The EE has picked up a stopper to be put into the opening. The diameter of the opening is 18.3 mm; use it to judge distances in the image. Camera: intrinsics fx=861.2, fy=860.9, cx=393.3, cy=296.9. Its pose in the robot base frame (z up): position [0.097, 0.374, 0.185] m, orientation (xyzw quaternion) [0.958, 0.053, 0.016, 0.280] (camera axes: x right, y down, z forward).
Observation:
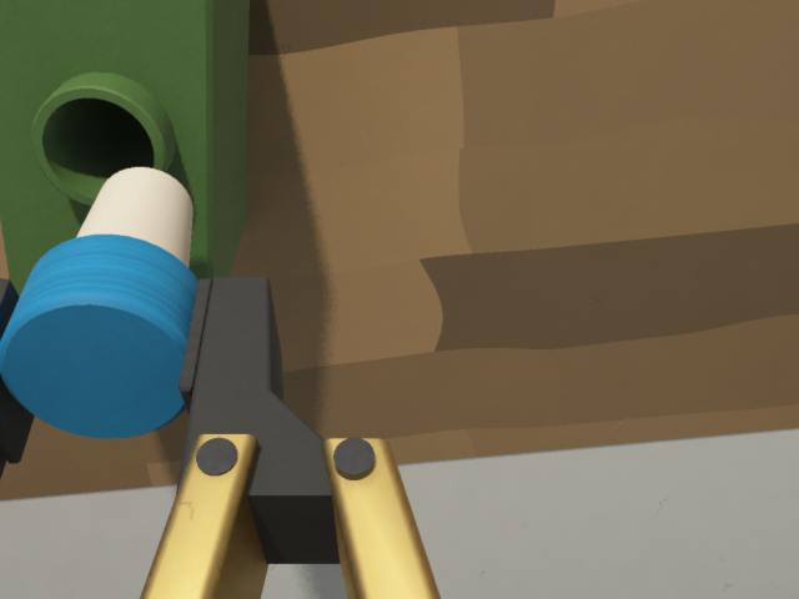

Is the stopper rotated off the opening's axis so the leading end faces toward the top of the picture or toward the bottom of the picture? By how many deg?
Up, 4.1 deg
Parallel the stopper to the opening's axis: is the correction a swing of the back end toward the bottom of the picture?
No
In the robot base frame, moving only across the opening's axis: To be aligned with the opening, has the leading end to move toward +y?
Yes
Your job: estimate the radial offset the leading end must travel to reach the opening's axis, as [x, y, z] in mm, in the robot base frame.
[-8.4, 7.8, 0.0]
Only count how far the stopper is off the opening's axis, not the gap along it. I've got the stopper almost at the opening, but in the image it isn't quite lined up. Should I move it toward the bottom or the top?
top
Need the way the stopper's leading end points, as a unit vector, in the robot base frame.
[-0.09, 0.06, -0.99]
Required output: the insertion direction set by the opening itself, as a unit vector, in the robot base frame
[0.00, 0.00, -1.00]
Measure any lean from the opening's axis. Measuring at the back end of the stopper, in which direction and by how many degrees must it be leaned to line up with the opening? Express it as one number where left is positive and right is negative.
+4.9°
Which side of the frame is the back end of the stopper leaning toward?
Right
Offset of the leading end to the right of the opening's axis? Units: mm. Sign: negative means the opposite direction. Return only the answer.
8
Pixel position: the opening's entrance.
[98, 150]
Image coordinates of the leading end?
[146, 208]
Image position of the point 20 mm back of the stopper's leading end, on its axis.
[126, 276]
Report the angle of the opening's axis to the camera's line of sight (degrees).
29.3 deg
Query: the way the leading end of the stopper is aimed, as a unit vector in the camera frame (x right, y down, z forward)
[-0.09, -0.60, 0.80]
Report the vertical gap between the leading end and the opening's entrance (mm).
4 mm
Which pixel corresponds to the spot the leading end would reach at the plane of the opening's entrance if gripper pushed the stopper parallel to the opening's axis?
[151, 197]
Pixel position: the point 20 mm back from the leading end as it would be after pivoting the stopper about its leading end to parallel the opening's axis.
[113, 269]
